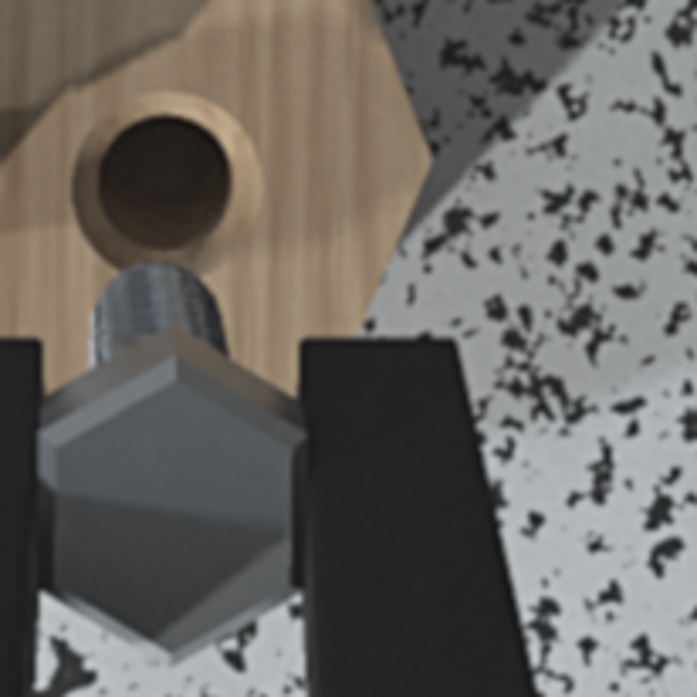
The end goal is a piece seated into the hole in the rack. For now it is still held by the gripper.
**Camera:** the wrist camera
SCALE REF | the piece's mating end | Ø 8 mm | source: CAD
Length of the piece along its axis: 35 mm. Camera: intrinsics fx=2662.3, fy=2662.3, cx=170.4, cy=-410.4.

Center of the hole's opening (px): (166, 187)
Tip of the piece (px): (156, 325)
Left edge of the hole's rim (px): (97, 188)
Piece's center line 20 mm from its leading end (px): (164, 422)
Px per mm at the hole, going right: 15.6
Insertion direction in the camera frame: [-0.03, 0.03, 1.00]
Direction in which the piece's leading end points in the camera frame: [-0.03, 0.03, 1.00]
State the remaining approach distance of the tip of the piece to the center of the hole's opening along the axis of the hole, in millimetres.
Can't tell exactly when looking along the axis: probably 0 to 19 mm. A look from the side would settle it.
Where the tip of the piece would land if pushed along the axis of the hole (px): (152, 279)
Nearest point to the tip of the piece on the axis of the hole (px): (171, 227)
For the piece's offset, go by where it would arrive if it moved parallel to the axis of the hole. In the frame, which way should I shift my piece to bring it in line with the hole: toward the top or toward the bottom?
top
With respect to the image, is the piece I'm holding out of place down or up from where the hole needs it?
down
